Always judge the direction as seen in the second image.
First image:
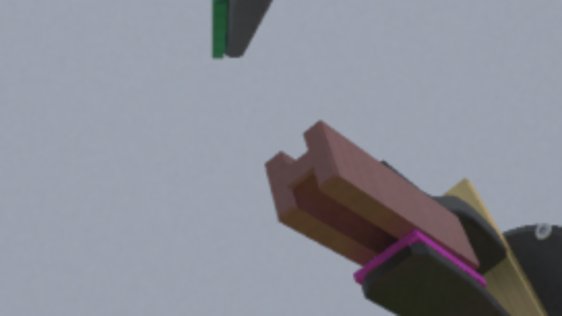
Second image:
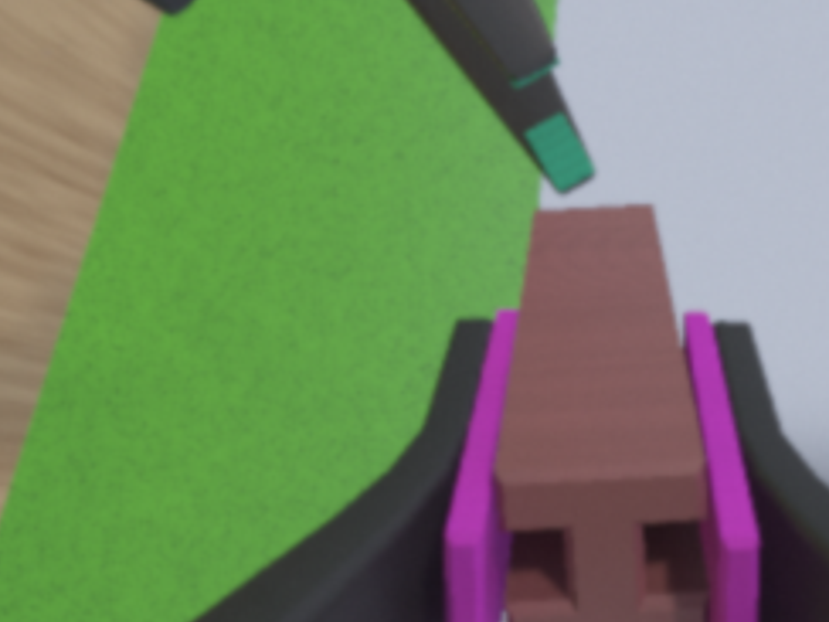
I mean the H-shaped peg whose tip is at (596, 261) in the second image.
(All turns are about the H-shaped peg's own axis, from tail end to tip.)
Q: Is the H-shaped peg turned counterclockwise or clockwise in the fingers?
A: Counterclockwise
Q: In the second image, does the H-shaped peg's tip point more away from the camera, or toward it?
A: Away
